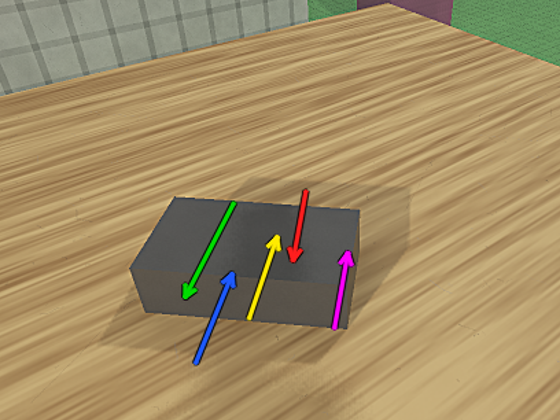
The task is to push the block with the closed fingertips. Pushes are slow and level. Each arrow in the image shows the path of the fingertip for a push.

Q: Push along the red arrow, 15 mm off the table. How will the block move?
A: It slides, and turns clockwise by about 30° (seen from above).
